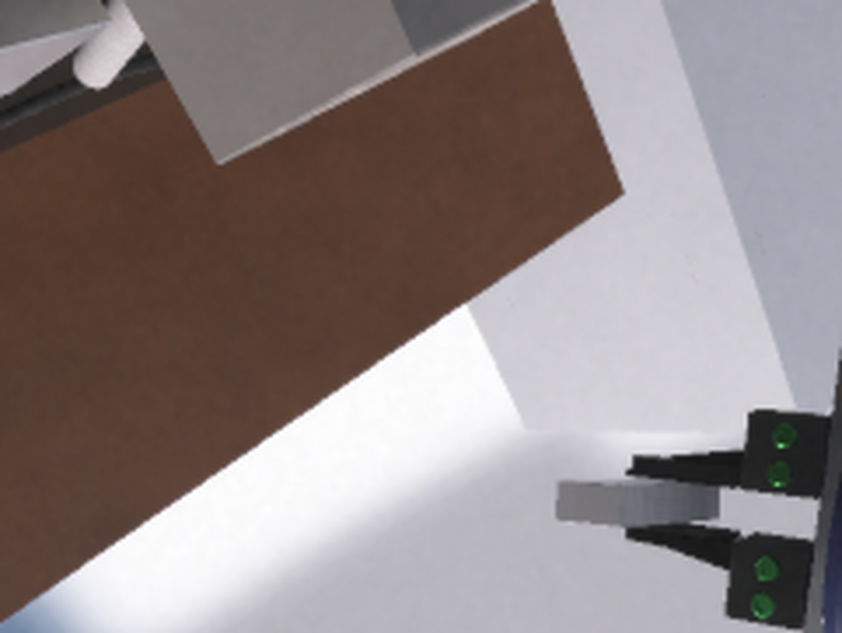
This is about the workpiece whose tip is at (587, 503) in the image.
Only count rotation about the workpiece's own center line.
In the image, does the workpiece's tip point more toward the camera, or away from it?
Toward
